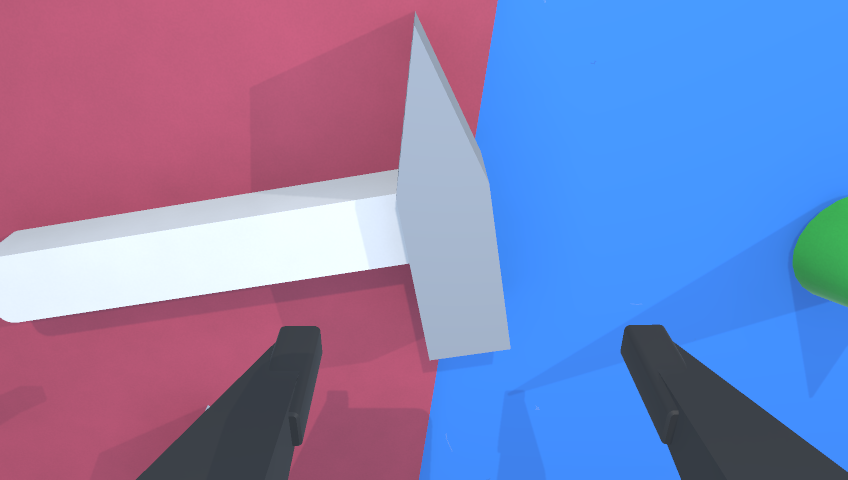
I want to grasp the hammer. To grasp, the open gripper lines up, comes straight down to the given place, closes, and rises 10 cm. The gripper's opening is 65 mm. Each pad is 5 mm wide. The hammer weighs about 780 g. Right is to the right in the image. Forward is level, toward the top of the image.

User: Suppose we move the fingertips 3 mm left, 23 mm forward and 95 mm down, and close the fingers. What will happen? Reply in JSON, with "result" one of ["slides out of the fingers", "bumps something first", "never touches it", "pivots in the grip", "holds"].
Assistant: {"result": "pivots in the grip"}
